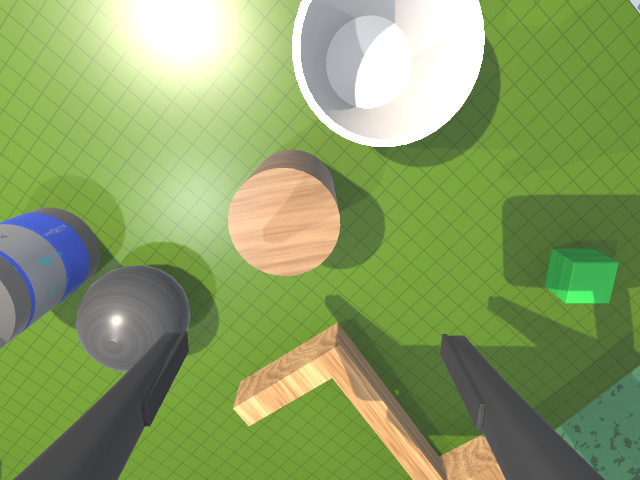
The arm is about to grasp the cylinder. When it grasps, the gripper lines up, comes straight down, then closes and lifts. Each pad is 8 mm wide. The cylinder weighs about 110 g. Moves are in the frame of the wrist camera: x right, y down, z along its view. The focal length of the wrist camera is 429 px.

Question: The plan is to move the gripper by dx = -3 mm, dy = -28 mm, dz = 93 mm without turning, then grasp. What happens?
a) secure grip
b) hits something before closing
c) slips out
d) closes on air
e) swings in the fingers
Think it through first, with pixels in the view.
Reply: Open fingertips: [233, 251] and [388, 253]
Their height above the table: 48 mm
Way in: clear.
The fingers overlap it by 29 mm from their tips.
They meet a corner or a slope.
That's too steep for friction to hold.
Answer: c
